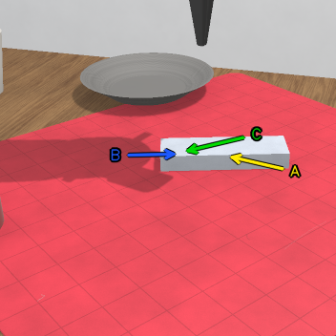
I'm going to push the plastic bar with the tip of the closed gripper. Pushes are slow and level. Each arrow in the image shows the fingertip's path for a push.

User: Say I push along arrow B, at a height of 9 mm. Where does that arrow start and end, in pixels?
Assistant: From (128, 155) to (173, 154)

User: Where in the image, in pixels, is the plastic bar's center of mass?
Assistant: (223, 153)

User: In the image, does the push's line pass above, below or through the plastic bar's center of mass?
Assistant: Through it

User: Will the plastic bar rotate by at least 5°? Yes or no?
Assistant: No
